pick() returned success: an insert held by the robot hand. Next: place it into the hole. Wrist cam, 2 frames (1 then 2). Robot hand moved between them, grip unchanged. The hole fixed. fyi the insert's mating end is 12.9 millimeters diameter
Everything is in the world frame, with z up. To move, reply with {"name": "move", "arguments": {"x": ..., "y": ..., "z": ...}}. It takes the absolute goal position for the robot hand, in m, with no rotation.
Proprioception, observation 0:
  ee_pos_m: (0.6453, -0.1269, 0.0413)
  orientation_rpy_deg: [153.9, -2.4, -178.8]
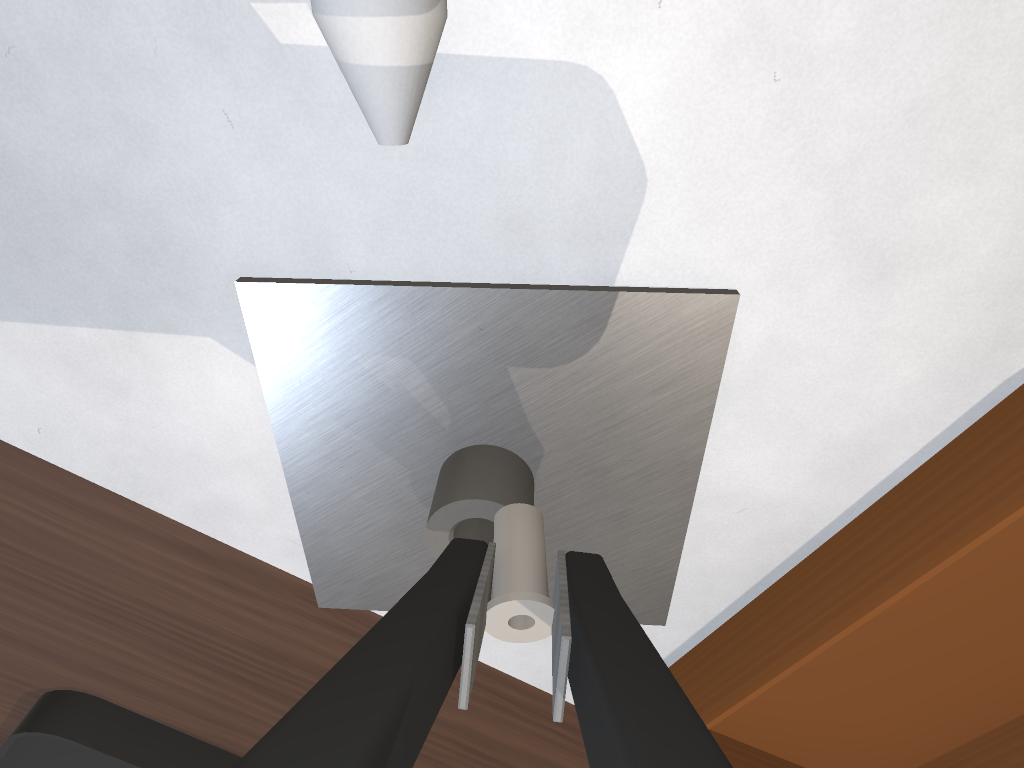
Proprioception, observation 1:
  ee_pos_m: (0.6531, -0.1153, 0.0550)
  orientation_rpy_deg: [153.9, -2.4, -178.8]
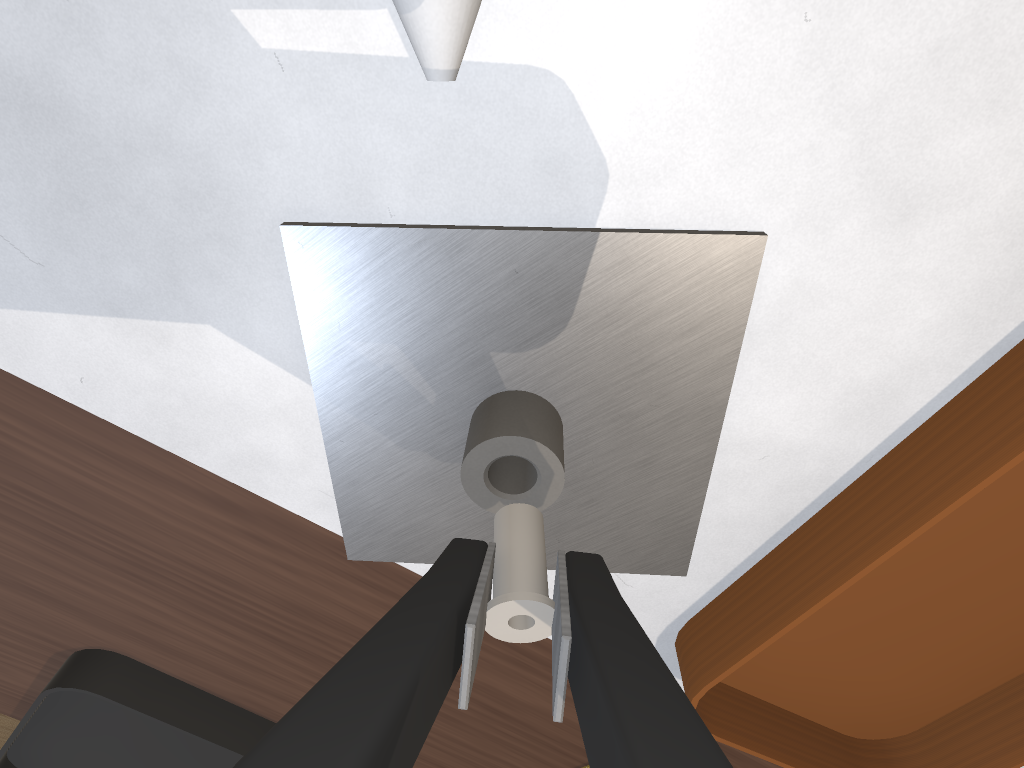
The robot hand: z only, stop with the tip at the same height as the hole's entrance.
{"name": "move", "arguments": {"x": 0.6531, "y": -0.1153, "z": 0.0386}}

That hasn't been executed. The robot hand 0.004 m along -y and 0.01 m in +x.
{"name": "move", "arguments": {"x": 0.6631, "y": -0.1193, "z": 0.0550}}
